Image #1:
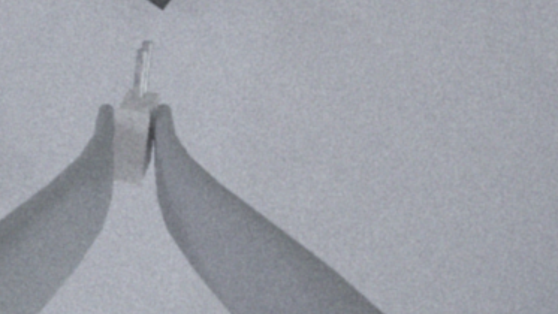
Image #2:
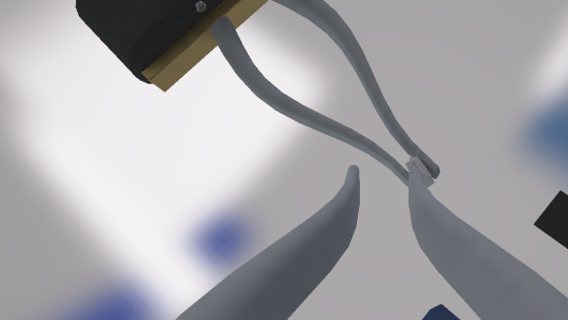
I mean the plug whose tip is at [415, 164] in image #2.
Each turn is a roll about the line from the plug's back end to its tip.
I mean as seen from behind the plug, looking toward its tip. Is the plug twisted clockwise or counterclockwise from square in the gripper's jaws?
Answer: Counterclockwise
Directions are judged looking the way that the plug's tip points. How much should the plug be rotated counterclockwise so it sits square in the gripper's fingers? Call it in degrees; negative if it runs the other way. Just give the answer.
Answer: -11.1
